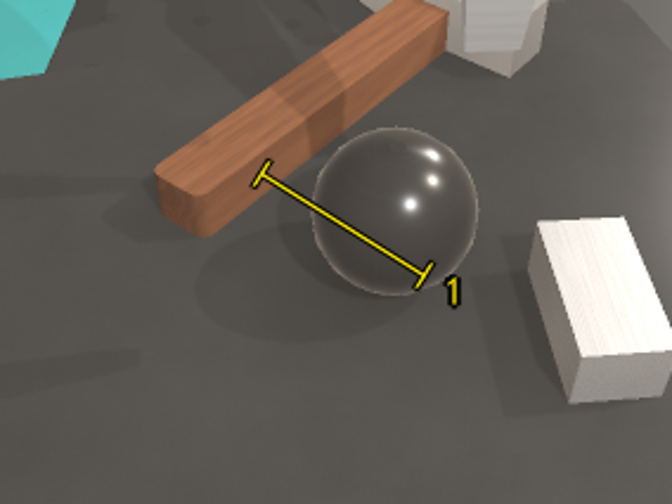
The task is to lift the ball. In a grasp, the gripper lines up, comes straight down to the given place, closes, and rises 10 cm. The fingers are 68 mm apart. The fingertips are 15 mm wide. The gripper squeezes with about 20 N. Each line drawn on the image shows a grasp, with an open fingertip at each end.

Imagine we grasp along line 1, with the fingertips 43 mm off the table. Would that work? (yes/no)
no
